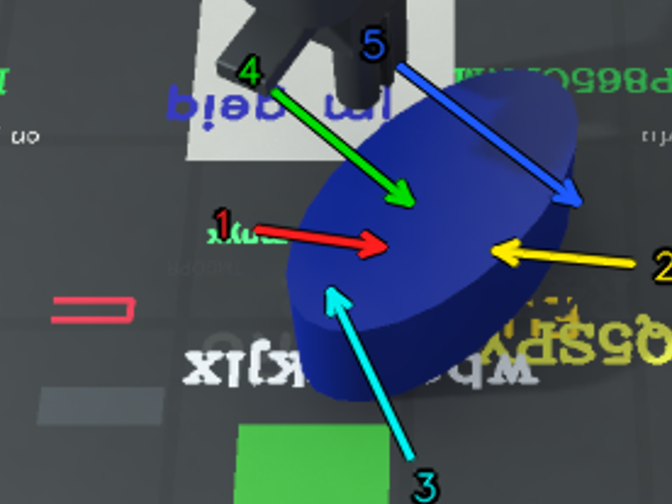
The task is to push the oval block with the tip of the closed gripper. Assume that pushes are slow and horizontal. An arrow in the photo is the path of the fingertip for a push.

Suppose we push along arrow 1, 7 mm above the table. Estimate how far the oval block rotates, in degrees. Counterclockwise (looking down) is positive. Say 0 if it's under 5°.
0
